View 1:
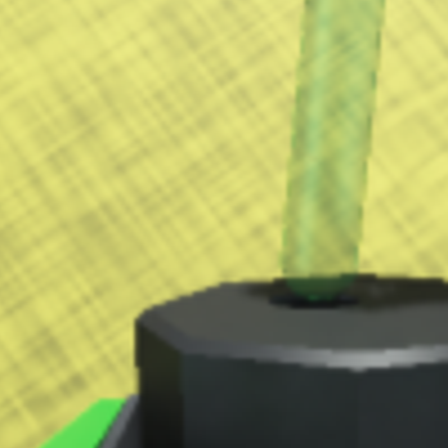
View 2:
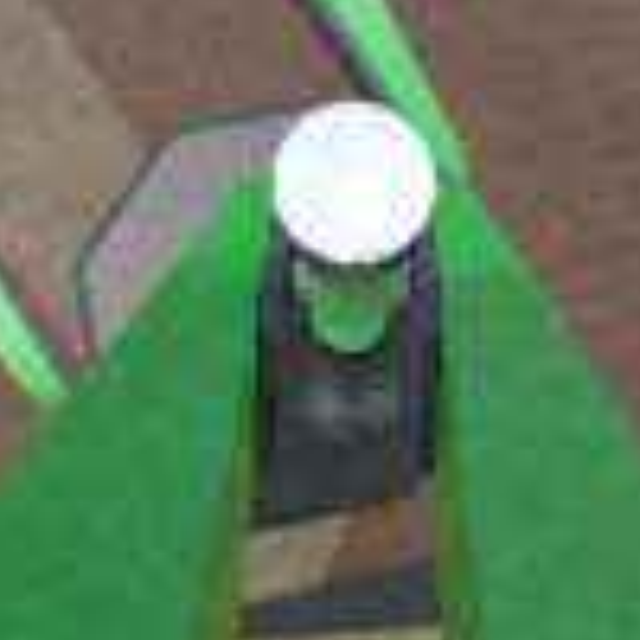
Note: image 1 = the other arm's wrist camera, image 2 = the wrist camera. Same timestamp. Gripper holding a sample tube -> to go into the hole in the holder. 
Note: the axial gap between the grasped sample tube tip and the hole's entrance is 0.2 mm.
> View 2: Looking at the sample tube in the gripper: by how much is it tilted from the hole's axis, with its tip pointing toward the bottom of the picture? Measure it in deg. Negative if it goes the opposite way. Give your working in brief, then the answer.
Tip at (349, 314)
50 mm back along its center line: (351, 261)
If it were straight, that would be at (413, 241)
The difference has a component of 20.0 px toward the bottom of the picture
At about 12.24 px/mm, that's 20.0 / 12.24 = 1.6 mm
Its back end leans asin(1.6 / 50) = 2° that way, so its tip points toward the top of the picture
Answer: -2
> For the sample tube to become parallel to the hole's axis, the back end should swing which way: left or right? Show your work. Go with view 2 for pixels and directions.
Tip at (349, 314)
50 mm back along its center line: (351, 261)
If it were straight, that would be at (413, 241)
The difference has a component of 61.2 px left
At about 12.24 px/mm, that's 61.2 / 12.24 = 5.0 mm
Its back end leans asin(5.0 / 50) = 6° that way, so its tip points right
Answer: Right
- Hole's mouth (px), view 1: (314, 300)
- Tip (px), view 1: (315, 298)
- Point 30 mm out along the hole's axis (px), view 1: (313, 12)
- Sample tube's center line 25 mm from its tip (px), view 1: (338, 60)
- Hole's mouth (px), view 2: (350, 315)
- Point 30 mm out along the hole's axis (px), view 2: (384, 275)
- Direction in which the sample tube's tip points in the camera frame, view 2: [-0.02, 0.20, 0.98]
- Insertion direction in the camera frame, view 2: [-0.12, 0.23, 0.97]
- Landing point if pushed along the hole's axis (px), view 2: (349, 314)
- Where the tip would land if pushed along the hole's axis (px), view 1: (315, 300)
